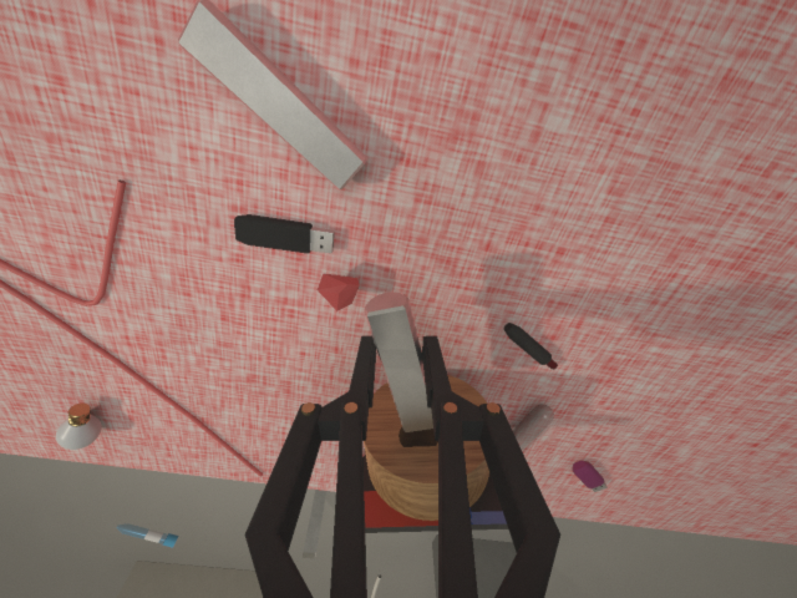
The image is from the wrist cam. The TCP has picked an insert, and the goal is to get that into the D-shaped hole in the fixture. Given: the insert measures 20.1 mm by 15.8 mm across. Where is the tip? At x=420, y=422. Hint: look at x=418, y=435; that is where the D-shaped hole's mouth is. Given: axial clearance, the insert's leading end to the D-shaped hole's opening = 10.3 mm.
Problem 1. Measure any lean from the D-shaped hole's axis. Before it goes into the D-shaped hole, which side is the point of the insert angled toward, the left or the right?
It's angled toward the right.
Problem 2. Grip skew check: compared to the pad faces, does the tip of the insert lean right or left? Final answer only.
Right
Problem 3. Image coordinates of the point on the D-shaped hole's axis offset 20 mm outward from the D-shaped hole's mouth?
x=418, y=411
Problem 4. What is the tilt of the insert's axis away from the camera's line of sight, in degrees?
38
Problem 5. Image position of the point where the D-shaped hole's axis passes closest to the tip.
x=418, y=423
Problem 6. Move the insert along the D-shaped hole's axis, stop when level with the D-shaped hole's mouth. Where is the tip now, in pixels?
x=420, y=434
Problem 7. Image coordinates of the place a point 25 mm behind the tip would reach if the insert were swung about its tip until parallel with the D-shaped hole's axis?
x=419, y=390
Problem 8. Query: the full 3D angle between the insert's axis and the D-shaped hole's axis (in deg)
10
